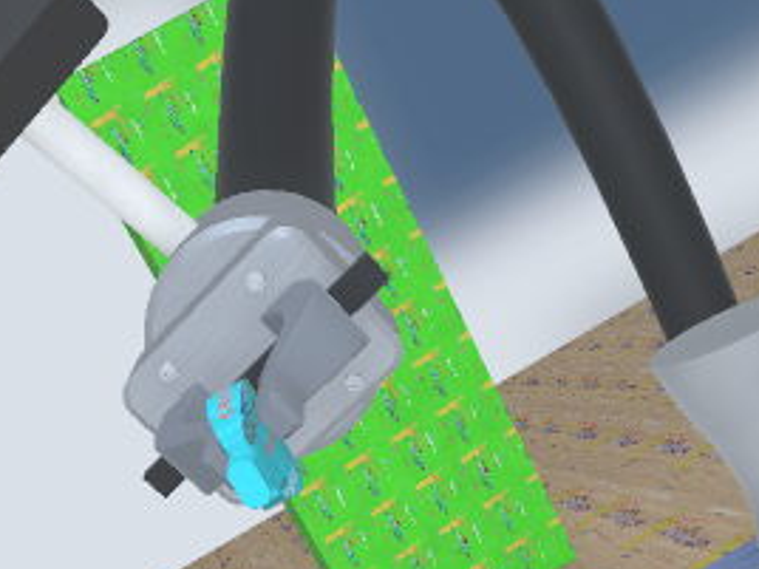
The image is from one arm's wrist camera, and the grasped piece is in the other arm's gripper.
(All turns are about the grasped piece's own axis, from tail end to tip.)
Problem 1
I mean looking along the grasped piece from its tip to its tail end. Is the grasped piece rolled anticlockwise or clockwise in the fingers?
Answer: clockwise
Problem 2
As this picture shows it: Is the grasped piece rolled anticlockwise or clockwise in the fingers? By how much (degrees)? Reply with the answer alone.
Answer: 15° clockwise
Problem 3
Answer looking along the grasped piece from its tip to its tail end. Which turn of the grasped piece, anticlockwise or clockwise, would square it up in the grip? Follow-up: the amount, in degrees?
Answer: 15° anticlockwise
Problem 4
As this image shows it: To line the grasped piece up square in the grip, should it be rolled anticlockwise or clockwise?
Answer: anticlockwise
